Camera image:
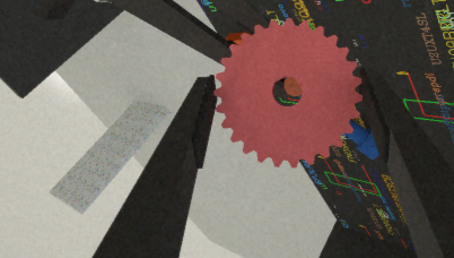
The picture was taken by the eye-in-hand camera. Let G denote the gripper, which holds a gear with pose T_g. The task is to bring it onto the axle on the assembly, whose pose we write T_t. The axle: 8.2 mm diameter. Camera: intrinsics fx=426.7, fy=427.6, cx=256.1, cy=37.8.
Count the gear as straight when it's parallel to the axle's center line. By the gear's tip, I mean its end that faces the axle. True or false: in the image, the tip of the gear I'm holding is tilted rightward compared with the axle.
False
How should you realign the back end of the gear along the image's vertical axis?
Tilt it down
